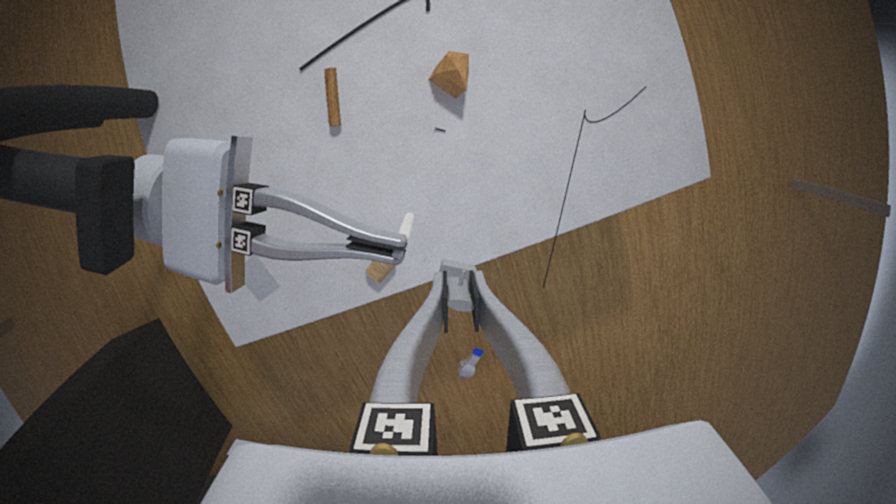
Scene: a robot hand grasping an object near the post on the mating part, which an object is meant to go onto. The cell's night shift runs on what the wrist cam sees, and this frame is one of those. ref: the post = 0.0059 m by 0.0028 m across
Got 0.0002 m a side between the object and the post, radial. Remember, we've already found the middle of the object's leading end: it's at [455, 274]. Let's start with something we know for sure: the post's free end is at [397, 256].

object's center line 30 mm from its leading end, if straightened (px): [459, 298]

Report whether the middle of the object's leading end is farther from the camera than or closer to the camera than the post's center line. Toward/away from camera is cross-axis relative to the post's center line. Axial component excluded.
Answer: farther

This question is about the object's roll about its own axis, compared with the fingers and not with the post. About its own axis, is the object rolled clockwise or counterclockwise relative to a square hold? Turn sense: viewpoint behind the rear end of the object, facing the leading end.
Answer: clockwise
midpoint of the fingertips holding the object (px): [458, 285]
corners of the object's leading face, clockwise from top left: [442, 257], [475, 265], [468, 290], [435, 283]
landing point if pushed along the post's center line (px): [454, 267]
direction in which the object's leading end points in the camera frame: [-0.04, -0.28, 0.96]
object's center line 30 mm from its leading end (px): [459, 298]
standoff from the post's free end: 11.5 mm
